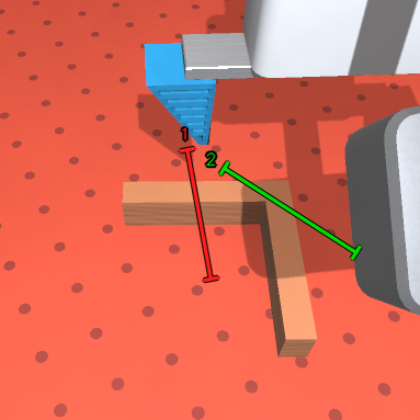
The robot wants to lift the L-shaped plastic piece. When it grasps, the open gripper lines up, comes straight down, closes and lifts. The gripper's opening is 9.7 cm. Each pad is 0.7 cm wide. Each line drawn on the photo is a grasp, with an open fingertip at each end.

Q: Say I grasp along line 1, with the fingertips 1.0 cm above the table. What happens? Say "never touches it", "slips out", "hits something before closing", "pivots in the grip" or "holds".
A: holds
